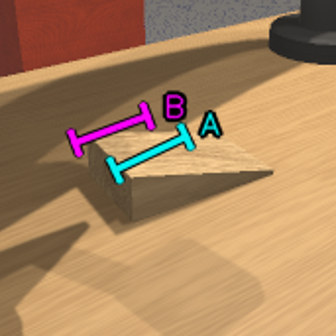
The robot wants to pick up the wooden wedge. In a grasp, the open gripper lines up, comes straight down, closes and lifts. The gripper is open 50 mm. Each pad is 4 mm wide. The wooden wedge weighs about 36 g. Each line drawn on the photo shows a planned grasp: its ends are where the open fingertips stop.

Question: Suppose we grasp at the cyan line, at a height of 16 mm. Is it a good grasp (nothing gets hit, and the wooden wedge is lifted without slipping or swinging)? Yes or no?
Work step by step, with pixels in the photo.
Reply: Open fingertips: (114, 170) and (185, 136)
Way in: a finger hits the wooden wedge at (108, 156).
Answer: No
